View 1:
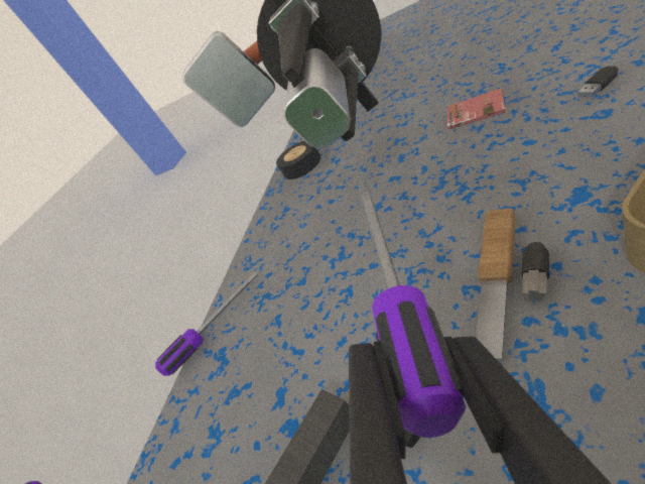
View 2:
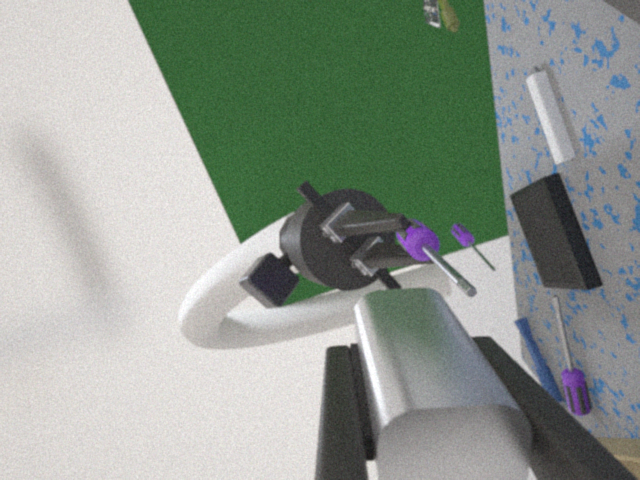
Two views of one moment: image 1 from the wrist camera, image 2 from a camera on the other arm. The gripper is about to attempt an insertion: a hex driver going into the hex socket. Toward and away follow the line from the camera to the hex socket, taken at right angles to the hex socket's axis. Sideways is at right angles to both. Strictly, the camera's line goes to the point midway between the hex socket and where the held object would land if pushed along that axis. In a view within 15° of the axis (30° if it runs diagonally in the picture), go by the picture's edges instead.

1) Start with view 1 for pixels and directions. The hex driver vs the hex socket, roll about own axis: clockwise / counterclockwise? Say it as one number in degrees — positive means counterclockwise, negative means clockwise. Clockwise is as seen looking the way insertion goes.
-15
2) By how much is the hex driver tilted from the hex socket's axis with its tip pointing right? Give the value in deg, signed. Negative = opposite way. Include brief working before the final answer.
Tip at (362, 183)
50 mm back along its center line: (384, 258)
If it were straight, that would be at (374, 263)
The difference has a component of 10.4 px right
At about 2.95 px/mm, that's 10.4 / 2.95 = 3.5 mm
Its back end leans asin(3.5 / 50) = 4° that way, so its tip points left
Final answer: -4
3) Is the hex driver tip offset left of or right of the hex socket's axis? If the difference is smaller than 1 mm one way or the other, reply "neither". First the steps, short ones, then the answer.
Tip at (362, 183), hex socket at (317, 113)
Gap along the axis ≈ 20.1 mm
Pushed straight in, it lands at (359, 160)
Its miss has a component of 37.2 px right
Scale that way ≈ 2.21 px/mm
Offset = 37.2 / 2.21 = 16.8 mm
Final answer: right
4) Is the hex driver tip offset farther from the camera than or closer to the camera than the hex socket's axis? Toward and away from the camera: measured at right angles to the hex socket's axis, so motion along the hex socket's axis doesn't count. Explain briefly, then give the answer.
View 1: tip at (362, 183), hex socket at (317, 113)
View 2: tip at (471, 292), hex socket at (394, 329)
Let g be the gap along the axis, d the offset away from view 1's camera, and s the offset to the right in view 1
s ≈ 16.8 mm
In view 1 it looks 29.1 mm out along the axis: 0.4 g + 0.91 d - 0.1 s = 29.1
In view 2 it looks 29.1 mm across the axis (right is positive): 0.95 d + 0.32 s = 29.1
Solving: g = 20.1 mm, d = 25.0 mm
Final answer: farther
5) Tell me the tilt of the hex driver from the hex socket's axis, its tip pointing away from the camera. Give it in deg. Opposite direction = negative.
2
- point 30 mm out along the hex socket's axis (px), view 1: (317, 146)
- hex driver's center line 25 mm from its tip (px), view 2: (450, 271)
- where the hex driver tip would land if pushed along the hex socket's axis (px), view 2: (495, 320)
